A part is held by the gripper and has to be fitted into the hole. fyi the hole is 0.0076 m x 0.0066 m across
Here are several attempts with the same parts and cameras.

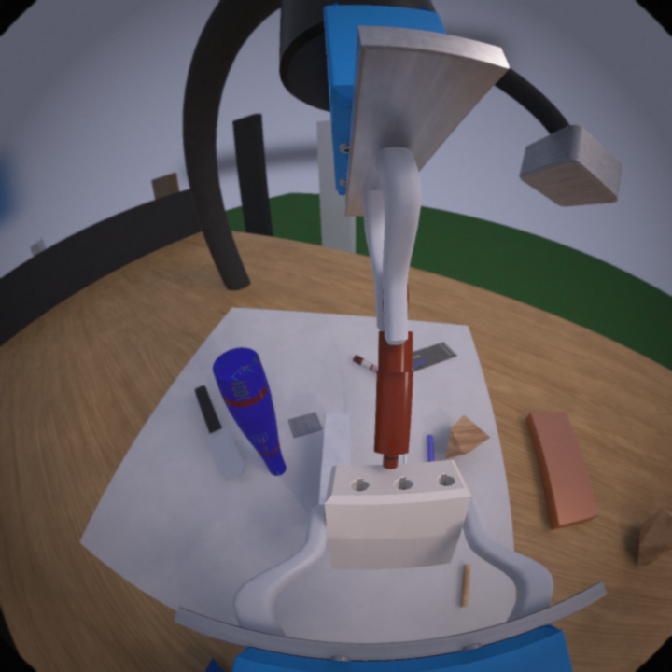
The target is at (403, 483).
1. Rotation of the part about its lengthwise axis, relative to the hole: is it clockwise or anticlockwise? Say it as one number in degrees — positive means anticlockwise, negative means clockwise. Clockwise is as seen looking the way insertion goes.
-6
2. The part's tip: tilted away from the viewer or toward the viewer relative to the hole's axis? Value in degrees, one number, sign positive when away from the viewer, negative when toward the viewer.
-10
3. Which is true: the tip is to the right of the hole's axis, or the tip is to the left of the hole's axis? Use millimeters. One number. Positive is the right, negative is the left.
-6
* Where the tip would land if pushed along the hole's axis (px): (389, 473)

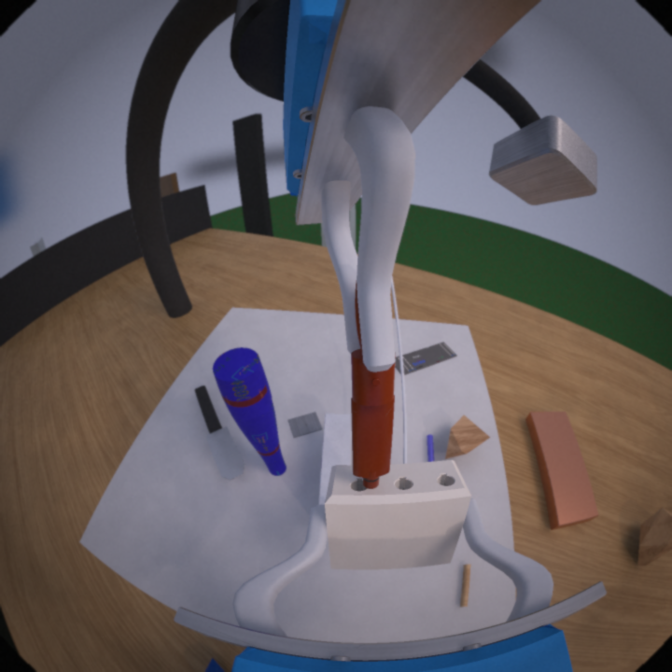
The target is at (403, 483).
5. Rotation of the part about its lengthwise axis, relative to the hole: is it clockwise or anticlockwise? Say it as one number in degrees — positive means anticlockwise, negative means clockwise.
6
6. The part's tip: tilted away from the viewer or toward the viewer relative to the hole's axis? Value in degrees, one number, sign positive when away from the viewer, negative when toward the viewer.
8
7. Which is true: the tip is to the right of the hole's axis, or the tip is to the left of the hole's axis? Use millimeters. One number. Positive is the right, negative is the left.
-12
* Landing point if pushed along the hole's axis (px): (370, 484)

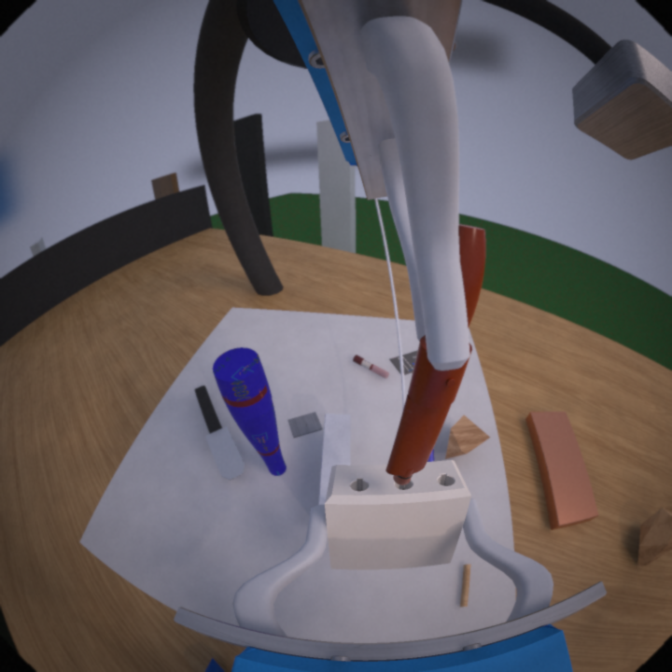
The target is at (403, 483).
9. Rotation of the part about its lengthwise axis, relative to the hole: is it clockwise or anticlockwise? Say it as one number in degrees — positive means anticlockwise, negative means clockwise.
13
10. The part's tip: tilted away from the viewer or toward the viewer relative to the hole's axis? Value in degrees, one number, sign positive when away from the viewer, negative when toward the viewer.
19
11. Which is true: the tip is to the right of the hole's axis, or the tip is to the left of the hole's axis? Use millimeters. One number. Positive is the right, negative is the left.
-1
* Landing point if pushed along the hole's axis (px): (399, 497)

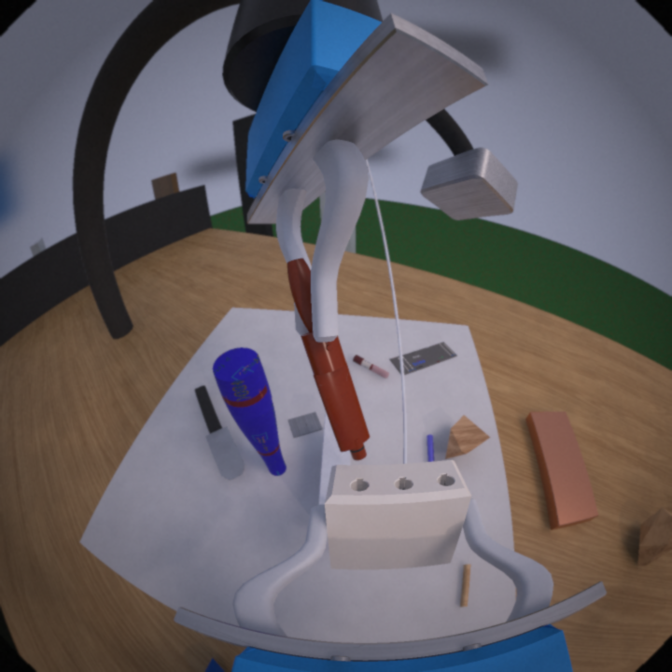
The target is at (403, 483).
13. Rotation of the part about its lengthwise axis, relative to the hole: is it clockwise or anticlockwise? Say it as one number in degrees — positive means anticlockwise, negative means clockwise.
31
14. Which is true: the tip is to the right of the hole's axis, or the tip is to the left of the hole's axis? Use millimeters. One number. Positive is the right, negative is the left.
-17
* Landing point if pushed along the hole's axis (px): (359, 469)

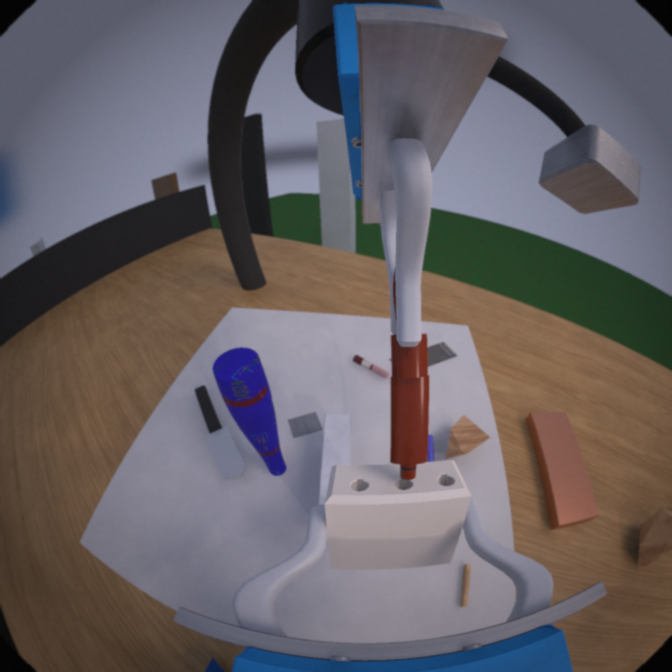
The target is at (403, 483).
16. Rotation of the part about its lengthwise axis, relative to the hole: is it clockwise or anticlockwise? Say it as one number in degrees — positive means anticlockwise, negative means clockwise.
-6
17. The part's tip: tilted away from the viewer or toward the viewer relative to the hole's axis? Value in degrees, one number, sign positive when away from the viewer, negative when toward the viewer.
-10
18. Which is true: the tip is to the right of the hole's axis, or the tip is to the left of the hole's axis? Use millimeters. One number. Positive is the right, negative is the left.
1
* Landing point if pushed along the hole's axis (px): (407, 483)

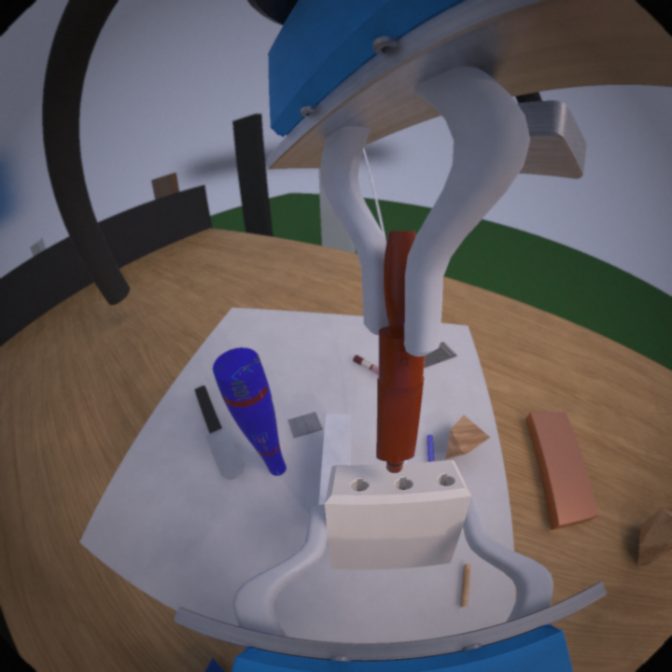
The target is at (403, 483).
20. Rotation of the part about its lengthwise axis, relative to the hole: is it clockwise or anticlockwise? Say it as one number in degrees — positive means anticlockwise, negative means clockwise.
1
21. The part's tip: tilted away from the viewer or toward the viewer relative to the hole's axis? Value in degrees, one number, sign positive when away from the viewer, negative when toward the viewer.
14
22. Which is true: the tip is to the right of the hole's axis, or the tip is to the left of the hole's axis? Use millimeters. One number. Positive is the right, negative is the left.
-4
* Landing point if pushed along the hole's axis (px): (393, 484)

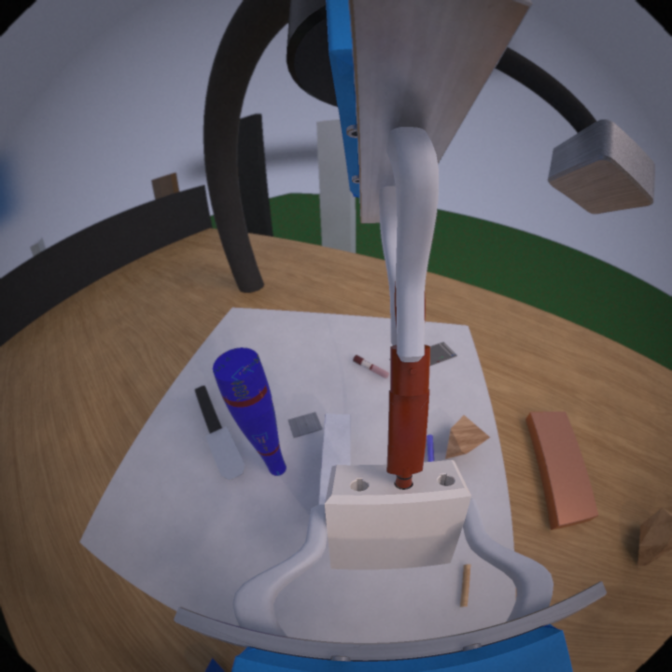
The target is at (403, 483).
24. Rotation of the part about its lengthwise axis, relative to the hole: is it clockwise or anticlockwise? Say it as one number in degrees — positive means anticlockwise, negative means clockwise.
0
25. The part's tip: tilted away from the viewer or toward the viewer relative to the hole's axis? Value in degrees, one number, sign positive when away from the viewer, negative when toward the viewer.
0
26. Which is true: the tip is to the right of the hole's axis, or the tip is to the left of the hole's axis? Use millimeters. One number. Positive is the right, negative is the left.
0
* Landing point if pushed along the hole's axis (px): (403, 483)

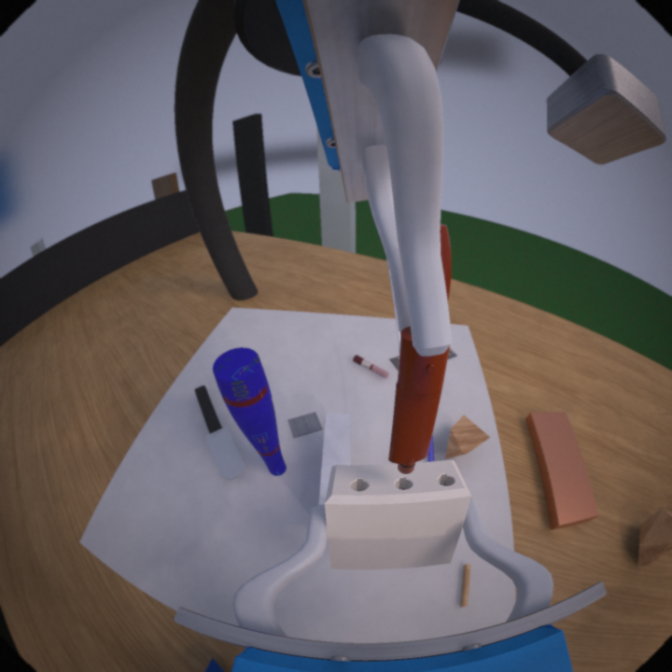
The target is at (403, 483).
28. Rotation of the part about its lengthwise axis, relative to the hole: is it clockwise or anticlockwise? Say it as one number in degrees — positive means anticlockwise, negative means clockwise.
7
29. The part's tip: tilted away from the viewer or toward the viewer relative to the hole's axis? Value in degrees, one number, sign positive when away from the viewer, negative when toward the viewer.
18
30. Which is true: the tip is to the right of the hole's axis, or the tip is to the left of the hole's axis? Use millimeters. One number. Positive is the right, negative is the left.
0
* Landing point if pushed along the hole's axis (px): (403, 488)
